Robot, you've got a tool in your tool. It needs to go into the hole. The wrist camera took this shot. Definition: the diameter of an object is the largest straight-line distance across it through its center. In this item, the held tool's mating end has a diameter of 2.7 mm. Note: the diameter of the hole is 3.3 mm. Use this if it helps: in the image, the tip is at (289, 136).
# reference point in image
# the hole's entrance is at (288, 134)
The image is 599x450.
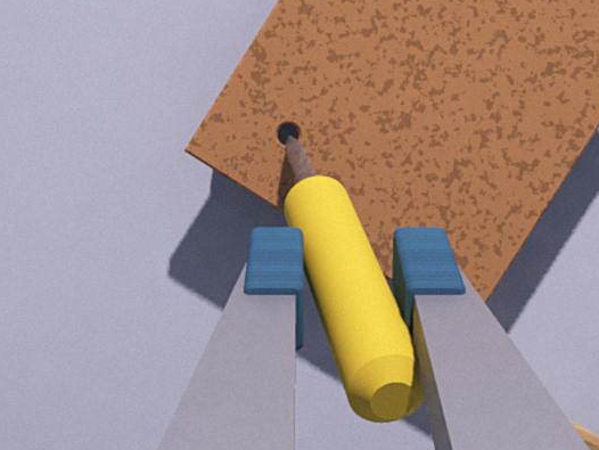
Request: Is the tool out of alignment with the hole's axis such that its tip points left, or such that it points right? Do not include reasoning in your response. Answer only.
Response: left

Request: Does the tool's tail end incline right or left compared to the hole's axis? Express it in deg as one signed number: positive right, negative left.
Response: 5

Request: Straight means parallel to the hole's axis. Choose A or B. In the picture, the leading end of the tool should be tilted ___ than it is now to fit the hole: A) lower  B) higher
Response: A

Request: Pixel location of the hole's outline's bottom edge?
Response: (288, 146)

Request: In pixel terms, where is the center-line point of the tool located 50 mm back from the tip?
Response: (362, 322)

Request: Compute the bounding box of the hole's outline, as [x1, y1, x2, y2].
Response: [277, 123, 299, 145]

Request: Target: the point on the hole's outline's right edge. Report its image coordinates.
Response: (299, 134)

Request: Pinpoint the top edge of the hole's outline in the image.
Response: (288, 123)

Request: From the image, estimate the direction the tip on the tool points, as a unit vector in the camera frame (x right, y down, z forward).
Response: [-0.17, -0.48, 0.86]

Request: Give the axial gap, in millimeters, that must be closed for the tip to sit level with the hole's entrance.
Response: Hard to tell when looking along the axis: about 0 to 16 mm. A side view would help.

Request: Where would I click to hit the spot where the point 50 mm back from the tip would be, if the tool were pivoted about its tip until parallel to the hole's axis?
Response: (326, 145)

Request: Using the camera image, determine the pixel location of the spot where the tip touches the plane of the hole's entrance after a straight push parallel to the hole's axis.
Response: (289, 136)

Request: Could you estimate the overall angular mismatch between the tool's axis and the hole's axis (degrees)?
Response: 24 degrees
